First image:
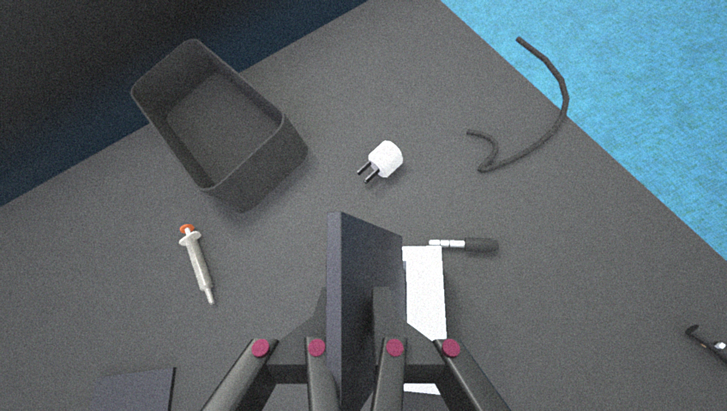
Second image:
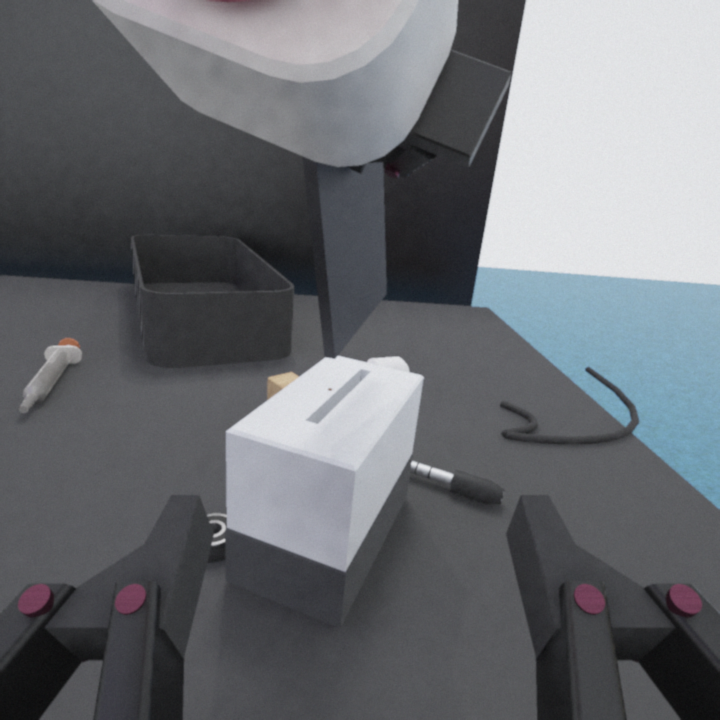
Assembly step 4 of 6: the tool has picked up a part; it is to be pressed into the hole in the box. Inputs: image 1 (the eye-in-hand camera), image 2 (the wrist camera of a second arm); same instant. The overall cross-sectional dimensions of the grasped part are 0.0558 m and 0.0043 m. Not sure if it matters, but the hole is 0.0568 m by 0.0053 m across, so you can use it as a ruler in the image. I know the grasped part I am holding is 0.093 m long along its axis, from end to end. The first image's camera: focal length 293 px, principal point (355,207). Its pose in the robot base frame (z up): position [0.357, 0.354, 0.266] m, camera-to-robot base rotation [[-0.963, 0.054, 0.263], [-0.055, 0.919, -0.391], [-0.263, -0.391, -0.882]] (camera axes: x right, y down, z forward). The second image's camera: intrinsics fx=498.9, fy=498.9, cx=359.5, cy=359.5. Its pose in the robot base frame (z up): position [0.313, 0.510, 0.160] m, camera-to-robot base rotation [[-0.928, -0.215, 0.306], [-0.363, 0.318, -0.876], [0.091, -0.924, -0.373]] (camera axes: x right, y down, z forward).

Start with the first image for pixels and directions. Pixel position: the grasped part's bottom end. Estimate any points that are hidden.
(400,286)
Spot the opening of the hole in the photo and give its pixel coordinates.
(403,304)
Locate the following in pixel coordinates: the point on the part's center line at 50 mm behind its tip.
(376,297)
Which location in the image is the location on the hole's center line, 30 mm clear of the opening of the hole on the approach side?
(396,298)
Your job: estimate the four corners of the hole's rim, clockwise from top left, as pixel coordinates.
(398,260), (406,260), (407,354), (399,353)
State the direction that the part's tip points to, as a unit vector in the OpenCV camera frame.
[0.33, 0.17, 0.93]
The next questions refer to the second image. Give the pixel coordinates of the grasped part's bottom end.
(358,322)
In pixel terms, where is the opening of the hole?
(342,393)
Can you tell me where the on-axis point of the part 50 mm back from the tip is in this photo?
(350,196)
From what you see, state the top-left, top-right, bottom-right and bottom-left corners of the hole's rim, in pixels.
(304,420), (360,368), (371,371), (317,424)
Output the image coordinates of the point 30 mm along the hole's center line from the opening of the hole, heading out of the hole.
(347,324)
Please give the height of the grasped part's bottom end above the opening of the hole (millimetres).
29.2 mm
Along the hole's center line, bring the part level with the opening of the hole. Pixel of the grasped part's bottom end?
(352,388)
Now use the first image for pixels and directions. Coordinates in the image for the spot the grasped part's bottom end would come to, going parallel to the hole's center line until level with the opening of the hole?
(406,293)
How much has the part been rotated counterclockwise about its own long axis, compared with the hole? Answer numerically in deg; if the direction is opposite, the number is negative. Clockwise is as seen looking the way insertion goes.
0
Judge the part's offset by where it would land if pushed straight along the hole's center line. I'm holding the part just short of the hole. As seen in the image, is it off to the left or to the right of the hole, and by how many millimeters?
To the right, 2.4 mm
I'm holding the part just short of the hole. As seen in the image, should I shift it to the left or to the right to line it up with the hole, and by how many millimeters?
To the left, 2.4 mm
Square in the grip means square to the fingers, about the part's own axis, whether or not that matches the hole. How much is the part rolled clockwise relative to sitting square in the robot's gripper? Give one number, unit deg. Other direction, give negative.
-1
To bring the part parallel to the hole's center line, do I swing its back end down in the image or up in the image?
Up
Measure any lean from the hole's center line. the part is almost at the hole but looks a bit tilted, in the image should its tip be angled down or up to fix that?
its tip should be angled down.
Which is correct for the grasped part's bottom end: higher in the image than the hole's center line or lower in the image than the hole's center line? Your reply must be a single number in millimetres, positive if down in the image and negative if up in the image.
-6.5
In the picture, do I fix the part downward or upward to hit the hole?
Fix it downward in the picture.
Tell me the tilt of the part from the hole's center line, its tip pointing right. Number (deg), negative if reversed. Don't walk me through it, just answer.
4
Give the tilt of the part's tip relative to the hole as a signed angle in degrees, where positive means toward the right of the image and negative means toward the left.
+4°
